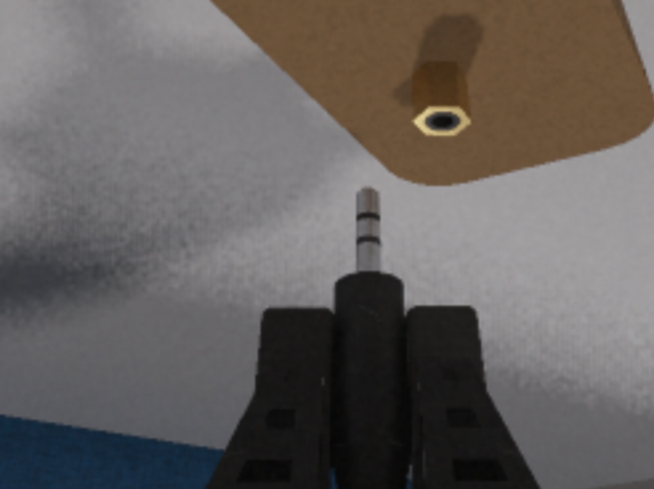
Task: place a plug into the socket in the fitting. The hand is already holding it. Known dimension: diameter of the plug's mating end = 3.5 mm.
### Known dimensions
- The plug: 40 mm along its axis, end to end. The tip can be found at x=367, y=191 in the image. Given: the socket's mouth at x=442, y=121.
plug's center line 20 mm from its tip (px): x=369, y=333
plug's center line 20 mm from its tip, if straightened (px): x=366, y=335
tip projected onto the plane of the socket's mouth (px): x=368, y=113
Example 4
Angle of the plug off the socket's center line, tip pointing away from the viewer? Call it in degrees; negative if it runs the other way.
+2.5
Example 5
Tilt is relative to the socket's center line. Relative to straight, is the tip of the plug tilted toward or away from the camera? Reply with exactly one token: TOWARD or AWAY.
AWAY
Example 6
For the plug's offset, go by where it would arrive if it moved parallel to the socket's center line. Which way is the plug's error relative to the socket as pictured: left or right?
Left
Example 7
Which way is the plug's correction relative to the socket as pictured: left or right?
Right
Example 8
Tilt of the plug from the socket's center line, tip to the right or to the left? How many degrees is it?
left, 1.5 degrees
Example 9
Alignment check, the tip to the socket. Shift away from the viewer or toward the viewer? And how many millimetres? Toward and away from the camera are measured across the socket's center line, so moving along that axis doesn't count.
away, 2.9 mm
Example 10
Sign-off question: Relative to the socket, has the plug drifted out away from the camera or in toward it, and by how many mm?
In toward the camera, 2.9 mm
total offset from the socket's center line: 12.5 mm
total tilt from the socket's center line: 2.9 degrees
